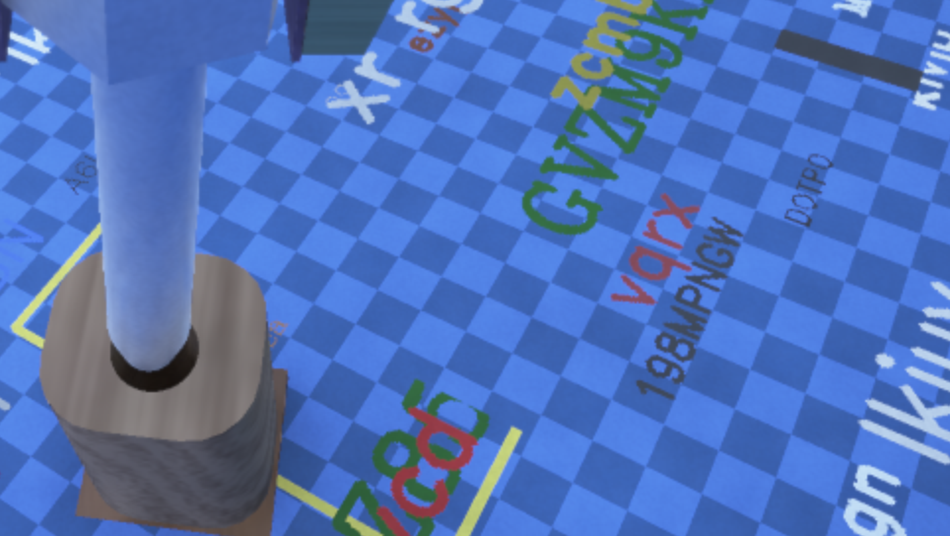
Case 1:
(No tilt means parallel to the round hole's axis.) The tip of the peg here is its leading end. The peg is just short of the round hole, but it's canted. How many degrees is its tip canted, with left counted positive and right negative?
+7.4°
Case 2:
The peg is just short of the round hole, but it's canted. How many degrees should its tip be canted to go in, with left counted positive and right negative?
-7.4°
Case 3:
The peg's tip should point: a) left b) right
b
